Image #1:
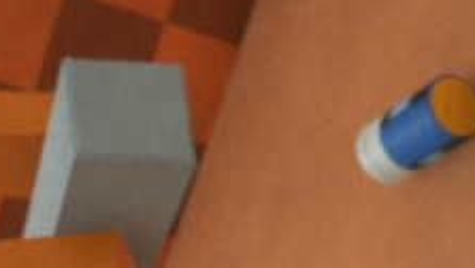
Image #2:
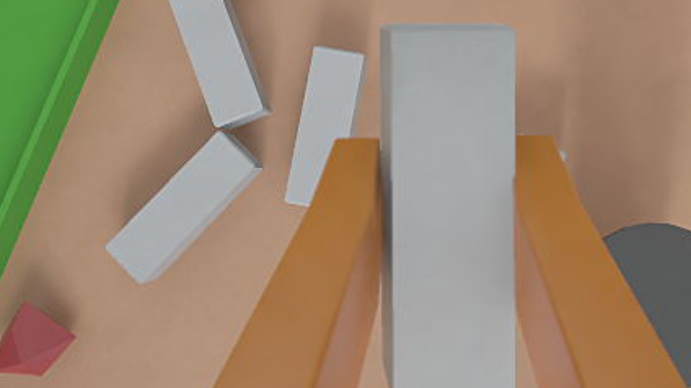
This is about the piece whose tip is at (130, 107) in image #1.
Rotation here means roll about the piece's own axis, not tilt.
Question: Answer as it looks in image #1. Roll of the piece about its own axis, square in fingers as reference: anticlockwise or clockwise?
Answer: Anticlockwise
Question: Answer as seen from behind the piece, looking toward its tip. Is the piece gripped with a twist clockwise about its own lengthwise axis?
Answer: Yes
